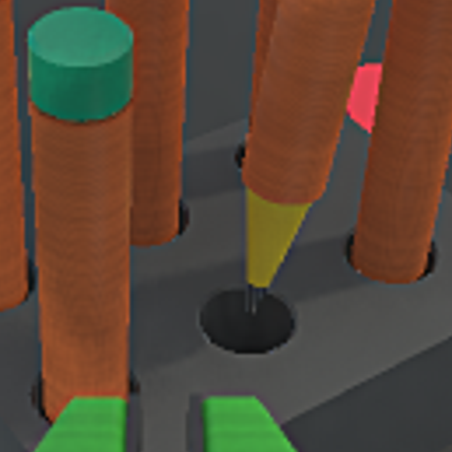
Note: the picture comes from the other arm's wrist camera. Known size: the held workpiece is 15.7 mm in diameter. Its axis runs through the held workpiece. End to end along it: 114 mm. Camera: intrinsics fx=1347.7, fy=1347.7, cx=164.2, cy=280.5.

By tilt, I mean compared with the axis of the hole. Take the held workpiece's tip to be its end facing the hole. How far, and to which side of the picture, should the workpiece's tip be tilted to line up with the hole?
6° to the right
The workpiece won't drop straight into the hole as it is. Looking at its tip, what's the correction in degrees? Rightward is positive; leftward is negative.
+6°
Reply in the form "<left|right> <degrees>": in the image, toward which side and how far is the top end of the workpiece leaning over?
right 6
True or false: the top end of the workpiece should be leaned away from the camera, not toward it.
False
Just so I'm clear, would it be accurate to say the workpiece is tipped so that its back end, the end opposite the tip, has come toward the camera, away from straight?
No
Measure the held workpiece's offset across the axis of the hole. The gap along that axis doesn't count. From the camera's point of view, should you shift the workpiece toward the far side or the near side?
The near side
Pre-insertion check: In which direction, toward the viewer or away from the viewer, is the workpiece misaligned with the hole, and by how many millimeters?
Away from the viewer, 2 mm
